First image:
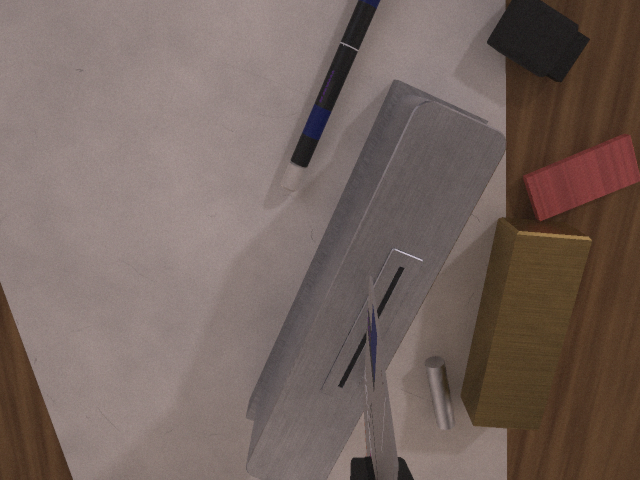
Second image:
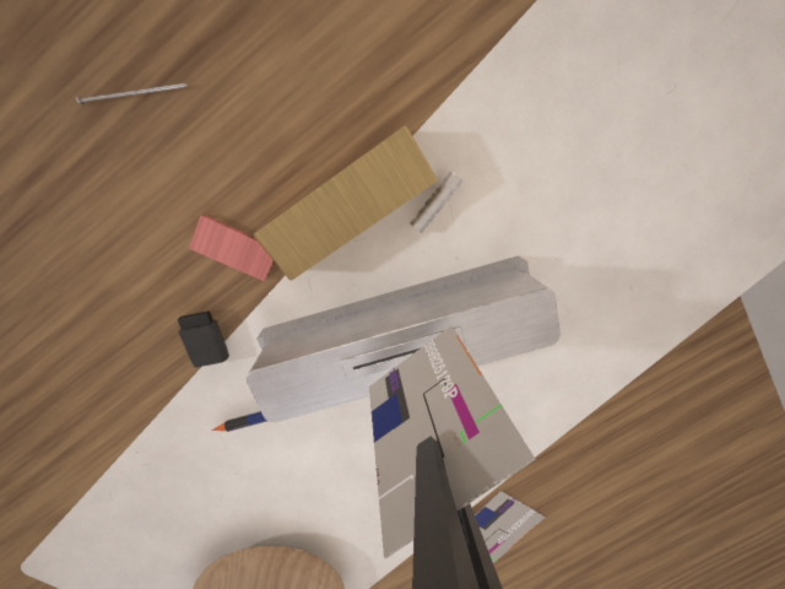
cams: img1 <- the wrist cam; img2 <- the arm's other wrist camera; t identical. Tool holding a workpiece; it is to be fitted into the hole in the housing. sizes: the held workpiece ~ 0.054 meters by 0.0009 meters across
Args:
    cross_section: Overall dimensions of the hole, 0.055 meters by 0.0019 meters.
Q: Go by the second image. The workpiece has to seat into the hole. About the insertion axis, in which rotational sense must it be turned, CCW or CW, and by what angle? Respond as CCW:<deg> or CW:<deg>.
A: CW:22

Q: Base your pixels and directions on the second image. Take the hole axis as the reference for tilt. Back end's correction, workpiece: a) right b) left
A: b

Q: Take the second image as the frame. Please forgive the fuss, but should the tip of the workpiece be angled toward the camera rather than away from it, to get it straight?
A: No

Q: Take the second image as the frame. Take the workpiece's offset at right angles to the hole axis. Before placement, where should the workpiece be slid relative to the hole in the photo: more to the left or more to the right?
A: It should be slid more to the left.
